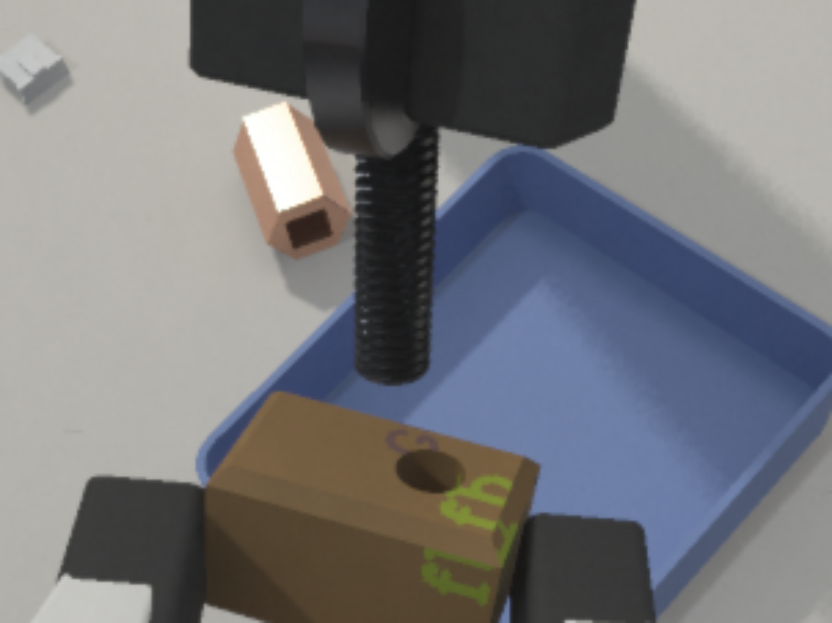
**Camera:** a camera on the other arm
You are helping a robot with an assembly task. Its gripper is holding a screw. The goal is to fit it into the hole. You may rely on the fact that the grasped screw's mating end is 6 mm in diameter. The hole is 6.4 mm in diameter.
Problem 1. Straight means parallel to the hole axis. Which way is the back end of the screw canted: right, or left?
It's canted left.

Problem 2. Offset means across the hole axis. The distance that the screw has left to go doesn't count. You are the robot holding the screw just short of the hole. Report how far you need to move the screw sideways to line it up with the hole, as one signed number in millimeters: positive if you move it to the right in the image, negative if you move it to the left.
+4.3 mm

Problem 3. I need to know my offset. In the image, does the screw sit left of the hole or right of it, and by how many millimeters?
Left of it, 4.3 mm

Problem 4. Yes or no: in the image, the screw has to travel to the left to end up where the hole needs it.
No

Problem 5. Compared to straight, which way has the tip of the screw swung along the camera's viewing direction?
Toward the camera

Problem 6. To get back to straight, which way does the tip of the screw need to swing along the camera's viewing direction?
Away from the camera

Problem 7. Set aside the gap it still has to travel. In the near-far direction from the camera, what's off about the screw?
It's too near the camera.
